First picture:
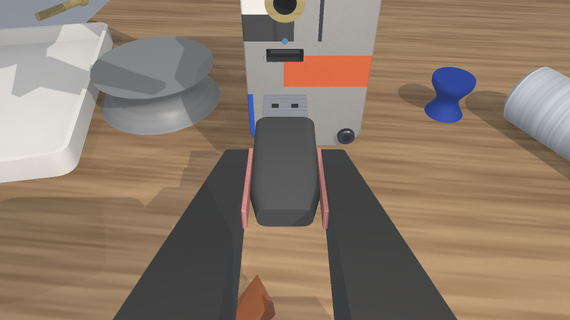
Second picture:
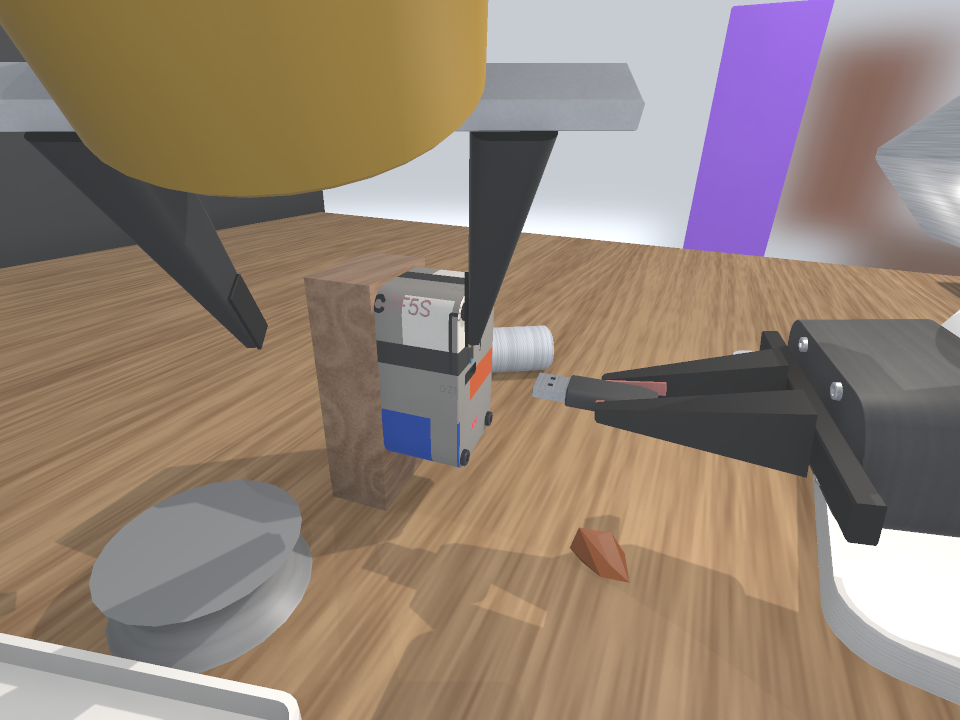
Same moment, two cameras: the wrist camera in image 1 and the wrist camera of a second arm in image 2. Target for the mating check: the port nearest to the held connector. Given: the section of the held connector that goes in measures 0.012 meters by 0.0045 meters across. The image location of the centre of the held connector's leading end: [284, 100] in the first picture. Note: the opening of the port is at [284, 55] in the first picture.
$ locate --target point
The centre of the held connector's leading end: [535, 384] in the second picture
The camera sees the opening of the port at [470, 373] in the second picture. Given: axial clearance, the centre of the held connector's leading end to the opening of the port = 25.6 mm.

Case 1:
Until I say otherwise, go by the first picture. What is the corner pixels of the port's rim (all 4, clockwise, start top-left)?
[266, 48], [303, 48], [303, 61], [266, 61]

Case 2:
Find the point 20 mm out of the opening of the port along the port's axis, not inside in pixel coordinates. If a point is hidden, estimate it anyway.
[284, 89]

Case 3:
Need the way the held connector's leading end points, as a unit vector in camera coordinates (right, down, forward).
[0.00, -0.69, 0.73]

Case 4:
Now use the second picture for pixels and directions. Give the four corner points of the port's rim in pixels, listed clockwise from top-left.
[475, 361], [475, 371], [465, 385], [465, 374]

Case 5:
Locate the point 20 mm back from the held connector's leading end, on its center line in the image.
[590, 393]

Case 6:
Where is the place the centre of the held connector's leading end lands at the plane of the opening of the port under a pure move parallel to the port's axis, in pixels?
[470, 372]

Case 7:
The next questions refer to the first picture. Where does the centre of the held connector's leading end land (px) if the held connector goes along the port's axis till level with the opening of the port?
[284, 55]

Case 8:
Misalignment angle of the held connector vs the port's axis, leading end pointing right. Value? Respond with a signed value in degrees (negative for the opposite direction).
0
